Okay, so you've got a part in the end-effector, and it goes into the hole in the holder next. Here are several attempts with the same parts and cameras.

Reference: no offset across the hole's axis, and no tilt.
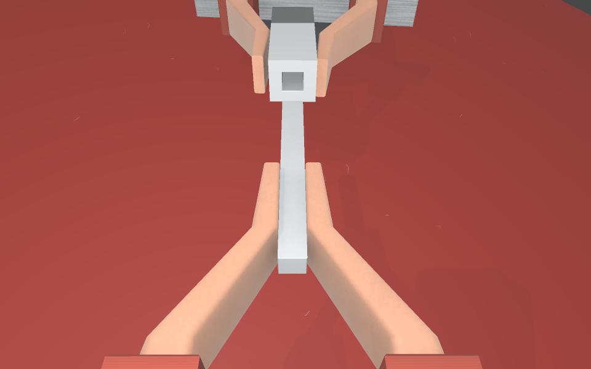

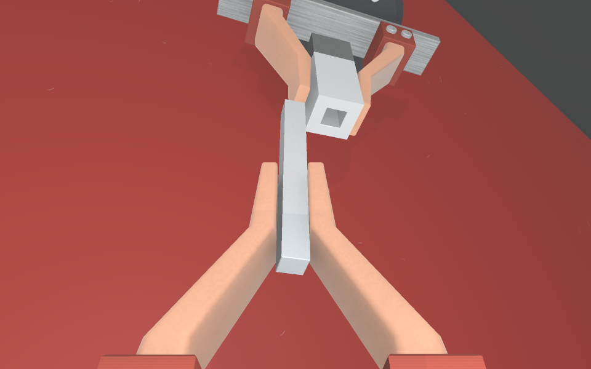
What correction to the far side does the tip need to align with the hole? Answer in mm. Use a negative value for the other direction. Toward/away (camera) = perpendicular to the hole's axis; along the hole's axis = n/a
13.0
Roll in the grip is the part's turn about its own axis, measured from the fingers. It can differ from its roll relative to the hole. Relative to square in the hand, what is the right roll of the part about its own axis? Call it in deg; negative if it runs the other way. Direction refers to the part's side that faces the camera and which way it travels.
13
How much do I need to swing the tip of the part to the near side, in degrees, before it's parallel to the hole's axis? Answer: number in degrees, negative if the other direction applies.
2

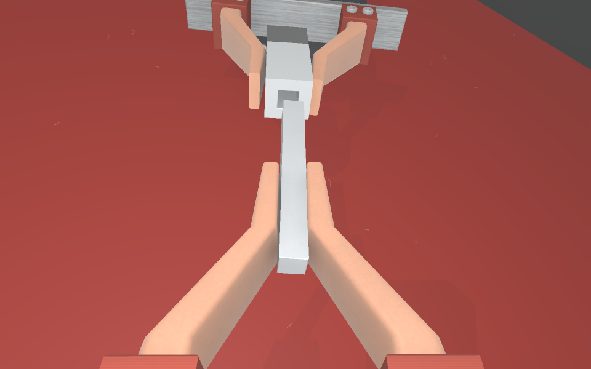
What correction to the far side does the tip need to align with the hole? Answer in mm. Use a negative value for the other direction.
7.3
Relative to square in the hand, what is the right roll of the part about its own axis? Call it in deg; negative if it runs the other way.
6
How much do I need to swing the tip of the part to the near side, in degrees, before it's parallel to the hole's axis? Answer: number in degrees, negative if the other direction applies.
-1

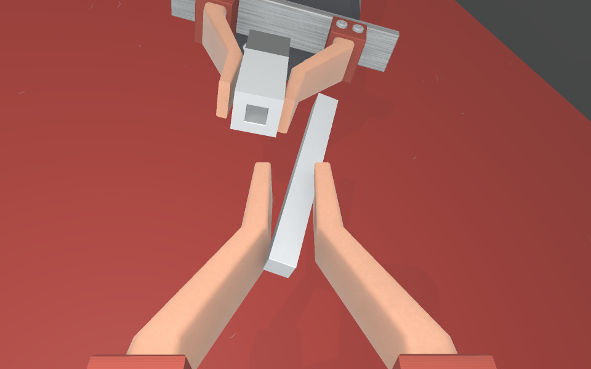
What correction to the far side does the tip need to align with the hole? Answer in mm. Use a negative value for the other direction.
12.7
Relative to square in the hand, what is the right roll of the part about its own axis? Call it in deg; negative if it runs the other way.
16
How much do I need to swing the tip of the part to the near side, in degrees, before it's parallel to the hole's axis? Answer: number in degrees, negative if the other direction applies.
-5

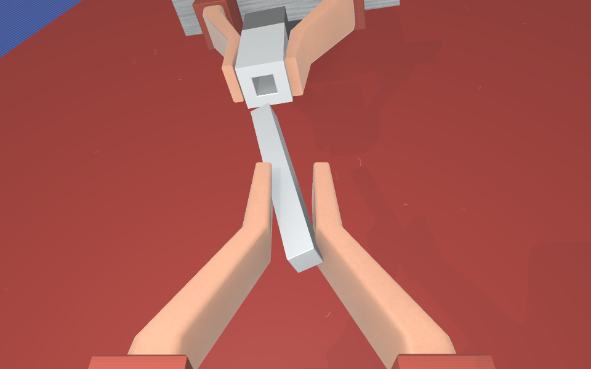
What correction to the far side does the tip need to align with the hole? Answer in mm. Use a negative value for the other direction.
-1.5
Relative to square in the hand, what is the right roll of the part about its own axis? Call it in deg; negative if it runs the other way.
-23
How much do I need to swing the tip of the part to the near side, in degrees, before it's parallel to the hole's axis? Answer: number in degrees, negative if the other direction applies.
4

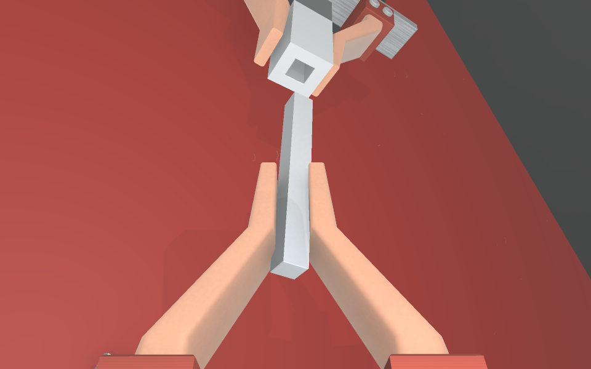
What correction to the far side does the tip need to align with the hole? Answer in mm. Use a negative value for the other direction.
-0.3
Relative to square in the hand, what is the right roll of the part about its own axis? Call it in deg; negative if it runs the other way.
29
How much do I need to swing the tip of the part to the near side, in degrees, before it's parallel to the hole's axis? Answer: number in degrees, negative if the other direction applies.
0

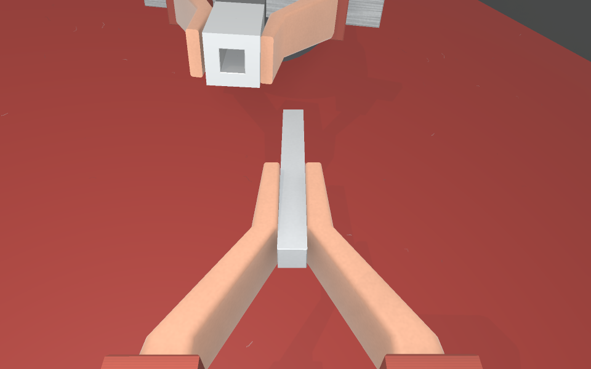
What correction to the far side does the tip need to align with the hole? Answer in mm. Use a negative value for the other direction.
-18.0
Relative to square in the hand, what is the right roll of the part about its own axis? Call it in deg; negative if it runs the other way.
0
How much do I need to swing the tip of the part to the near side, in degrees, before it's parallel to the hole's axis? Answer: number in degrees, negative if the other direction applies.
1

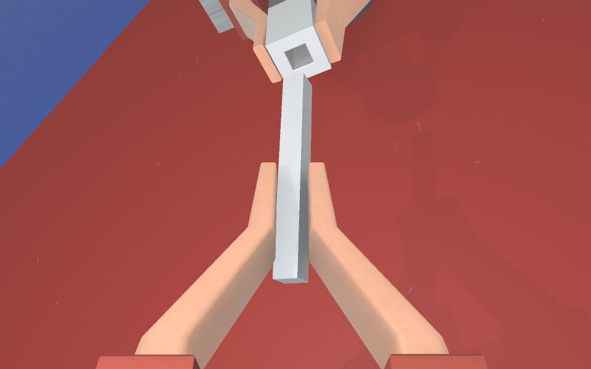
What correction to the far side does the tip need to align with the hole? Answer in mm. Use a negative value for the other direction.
1.8
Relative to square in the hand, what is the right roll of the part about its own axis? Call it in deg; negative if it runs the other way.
-25
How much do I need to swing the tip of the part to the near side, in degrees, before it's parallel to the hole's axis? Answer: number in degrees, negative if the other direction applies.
-20
